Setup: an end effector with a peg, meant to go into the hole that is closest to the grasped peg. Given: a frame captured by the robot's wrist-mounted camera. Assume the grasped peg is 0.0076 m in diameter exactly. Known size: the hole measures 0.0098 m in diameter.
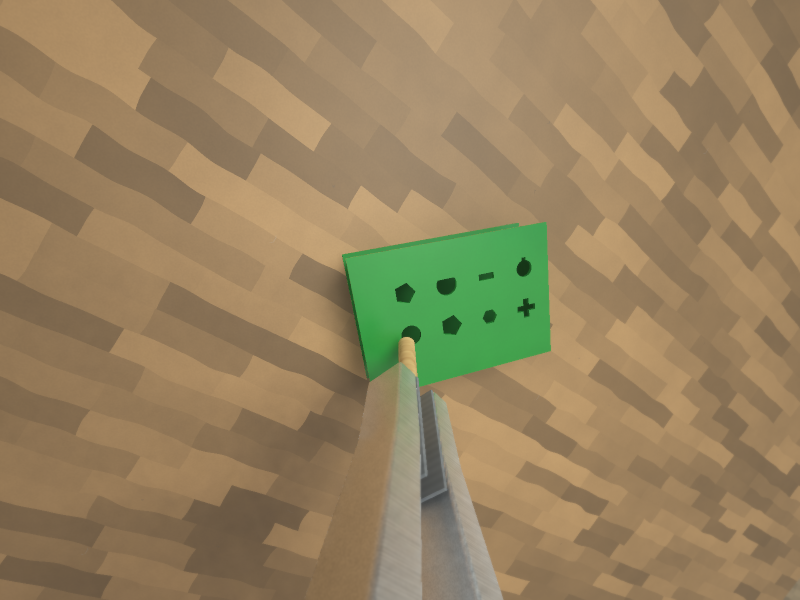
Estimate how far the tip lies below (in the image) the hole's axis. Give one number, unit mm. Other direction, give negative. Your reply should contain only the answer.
2.9
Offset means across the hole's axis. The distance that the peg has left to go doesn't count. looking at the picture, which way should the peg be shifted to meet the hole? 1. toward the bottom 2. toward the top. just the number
2
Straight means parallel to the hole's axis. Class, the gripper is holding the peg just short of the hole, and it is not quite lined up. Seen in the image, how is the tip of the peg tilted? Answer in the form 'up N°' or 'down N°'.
up 16.1°
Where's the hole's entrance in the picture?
(411, 335)
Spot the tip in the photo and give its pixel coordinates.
(406, 342)
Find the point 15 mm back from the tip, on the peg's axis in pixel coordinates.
(407, 363)
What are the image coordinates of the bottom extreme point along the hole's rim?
(411, 345)
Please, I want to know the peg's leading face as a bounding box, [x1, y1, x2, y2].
[400, 337, 412, 347]
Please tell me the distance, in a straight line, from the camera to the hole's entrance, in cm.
15.2 cm
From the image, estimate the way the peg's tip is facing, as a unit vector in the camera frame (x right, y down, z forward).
[-0.01, -0.48, 0.87]
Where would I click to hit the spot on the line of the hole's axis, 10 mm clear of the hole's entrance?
(417, 342)
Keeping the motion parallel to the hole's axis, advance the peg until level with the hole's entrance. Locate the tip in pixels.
(405, 341)
